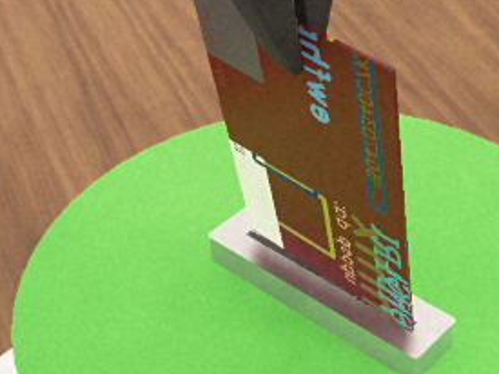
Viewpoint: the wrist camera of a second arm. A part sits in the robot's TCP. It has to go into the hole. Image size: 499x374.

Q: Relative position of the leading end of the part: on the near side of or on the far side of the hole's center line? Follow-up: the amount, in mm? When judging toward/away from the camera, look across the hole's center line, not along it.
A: 2.3 mm to the near side
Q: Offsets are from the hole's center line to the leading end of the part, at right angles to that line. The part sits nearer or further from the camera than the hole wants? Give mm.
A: Nearer, 2.3 mm.
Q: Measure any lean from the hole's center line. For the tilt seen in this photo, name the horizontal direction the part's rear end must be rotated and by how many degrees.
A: Right, 5.4°
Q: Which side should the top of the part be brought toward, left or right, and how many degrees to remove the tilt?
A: Right, 5.4°
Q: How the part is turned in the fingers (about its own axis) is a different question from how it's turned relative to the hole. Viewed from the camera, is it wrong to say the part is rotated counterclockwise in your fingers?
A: No
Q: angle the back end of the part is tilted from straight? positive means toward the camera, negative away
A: +10.0°
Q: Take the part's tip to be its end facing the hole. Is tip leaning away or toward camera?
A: away
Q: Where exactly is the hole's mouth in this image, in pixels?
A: [325, 275]
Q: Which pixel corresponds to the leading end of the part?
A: [329, 277]
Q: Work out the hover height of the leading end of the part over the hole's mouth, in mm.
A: 1.4
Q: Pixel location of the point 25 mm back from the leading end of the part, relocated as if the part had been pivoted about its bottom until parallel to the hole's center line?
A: [328, 202]
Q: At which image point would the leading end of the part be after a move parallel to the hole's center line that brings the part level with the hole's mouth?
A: [329, 281]
